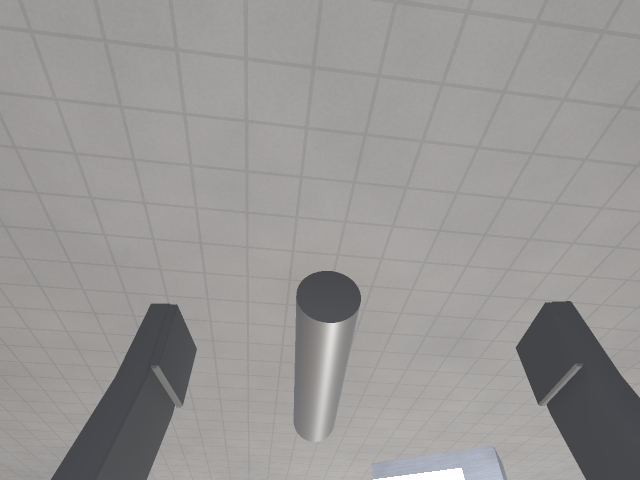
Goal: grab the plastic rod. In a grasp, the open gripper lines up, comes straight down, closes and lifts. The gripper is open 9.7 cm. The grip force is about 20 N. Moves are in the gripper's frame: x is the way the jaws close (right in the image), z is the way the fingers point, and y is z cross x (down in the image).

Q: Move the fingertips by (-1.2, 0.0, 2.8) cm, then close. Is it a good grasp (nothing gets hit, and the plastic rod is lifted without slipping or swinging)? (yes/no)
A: no

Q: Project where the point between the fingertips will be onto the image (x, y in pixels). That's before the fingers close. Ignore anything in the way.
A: (316, 253)

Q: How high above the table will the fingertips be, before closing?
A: 0.7 cm

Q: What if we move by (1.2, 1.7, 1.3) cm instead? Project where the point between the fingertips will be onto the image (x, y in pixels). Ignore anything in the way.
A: (388, 321)
